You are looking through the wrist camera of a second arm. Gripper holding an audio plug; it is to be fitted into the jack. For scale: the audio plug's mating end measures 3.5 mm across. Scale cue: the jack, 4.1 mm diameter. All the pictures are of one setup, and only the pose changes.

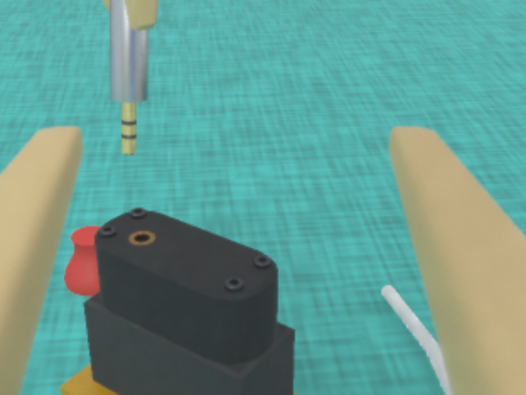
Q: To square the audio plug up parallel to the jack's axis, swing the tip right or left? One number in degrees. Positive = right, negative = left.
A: 5
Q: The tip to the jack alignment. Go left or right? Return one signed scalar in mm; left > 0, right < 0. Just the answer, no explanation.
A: -1.6
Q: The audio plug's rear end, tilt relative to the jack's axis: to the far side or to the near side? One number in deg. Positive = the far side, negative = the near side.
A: 8

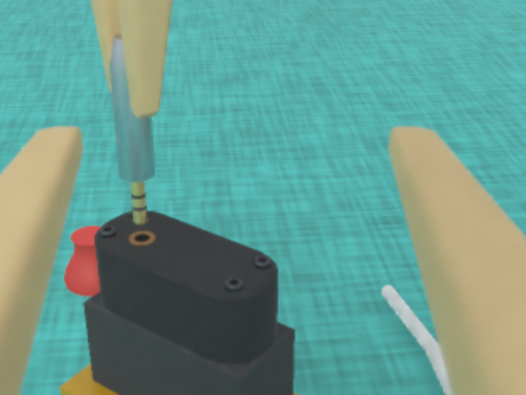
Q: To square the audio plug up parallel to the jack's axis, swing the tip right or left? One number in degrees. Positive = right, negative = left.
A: 0
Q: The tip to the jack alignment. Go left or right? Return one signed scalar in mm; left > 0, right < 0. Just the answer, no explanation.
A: -0.1
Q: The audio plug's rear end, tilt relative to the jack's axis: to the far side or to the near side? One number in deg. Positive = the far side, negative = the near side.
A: 0

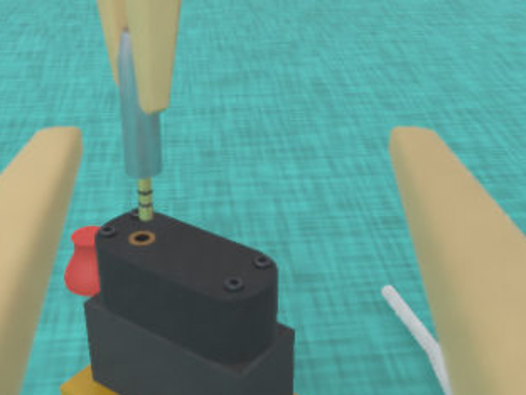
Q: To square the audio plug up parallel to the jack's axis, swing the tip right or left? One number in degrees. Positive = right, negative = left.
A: 1
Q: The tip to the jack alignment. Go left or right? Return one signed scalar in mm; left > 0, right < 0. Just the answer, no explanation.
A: 1.5
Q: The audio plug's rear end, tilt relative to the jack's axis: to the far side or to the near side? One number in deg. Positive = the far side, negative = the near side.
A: -2

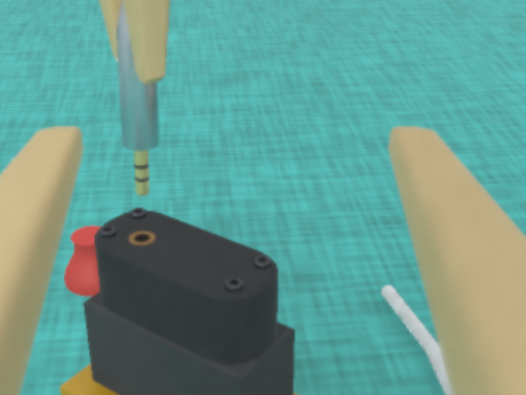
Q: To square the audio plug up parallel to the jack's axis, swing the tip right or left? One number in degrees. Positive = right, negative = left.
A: 2
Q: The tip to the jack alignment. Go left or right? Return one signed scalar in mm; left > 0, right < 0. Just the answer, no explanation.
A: 1.0
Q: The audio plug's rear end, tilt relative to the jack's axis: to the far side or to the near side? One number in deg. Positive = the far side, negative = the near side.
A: 1
